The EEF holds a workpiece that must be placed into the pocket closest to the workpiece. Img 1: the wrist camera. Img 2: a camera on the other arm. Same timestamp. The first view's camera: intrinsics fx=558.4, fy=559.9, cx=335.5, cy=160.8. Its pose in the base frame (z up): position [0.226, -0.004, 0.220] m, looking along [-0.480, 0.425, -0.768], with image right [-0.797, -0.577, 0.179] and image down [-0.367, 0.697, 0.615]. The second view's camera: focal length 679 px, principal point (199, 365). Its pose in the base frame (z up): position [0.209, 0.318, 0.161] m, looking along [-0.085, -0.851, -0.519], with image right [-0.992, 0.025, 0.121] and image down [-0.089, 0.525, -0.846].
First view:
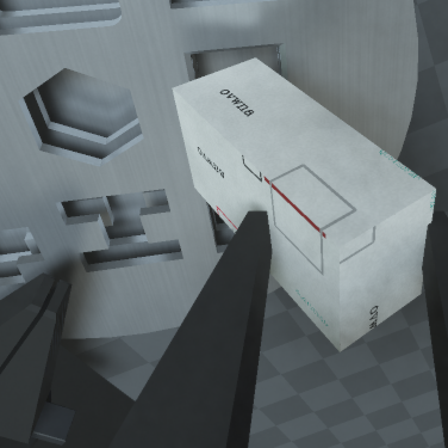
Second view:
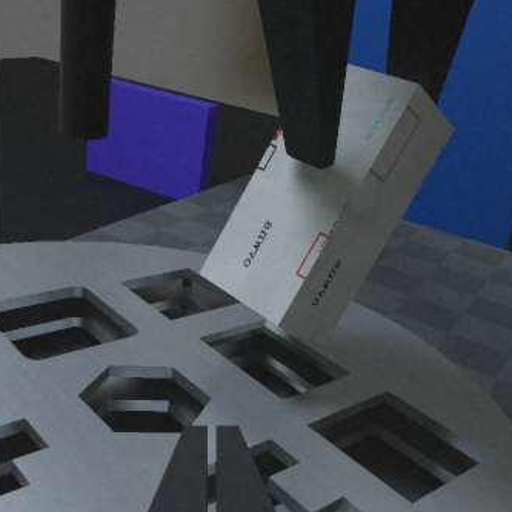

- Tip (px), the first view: (224, 124)
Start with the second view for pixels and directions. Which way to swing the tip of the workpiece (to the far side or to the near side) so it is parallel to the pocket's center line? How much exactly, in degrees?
Far side, 21 degrees
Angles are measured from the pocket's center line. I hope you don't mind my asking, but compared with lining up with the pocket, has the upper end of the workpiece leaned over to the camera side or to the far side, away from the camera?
Far side
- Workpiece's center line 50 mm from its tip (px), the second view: (331, 186)
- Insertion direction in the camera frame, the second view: [-0.12, 0.85, 0.52]
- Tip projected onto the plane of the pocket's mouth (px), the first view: (222, 95)
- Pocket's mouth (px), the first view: (242, 103)
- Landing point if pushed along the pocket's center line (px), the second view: (252, 354)
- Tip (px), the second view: (261, 309)
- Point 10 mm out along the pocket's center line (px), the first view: (244, 117)
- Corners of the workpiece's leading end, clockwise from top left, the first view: (172, 88), (255, 57), (266, 154), (194, 187)
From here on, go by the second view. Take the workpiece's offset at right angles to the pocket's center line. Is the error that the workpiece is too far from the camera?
No
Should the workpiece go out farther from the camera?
Yes
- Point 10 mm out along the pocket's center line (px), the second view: (278, 333)
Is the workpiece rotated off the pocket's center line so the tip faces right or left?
Left
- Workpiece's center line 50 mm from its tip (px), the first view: (306, 200)
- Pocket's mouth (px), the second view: (273, 355)
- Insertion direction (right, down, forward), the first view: [-0.18, -0.62, 0.77]
